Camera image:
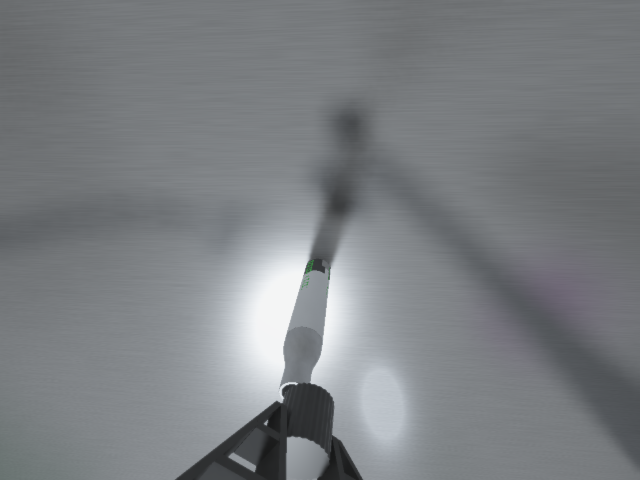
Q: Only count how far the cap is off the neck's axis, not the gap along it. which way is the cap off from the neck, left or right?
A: right
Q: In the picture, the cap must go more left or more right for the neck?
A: More left
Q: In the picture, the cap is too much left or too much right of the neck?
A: Too much right
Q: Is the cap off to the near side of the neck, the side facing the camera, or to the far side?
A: near
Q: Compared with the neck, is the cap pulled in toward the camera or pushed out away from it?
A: Pulled in
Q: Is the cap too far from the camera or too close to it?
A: Too close to the camera, by 9 mm.
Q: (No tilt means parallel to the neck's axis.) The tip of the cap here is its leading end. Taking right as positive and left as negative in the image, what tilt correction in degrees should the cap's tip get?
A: -2.2°
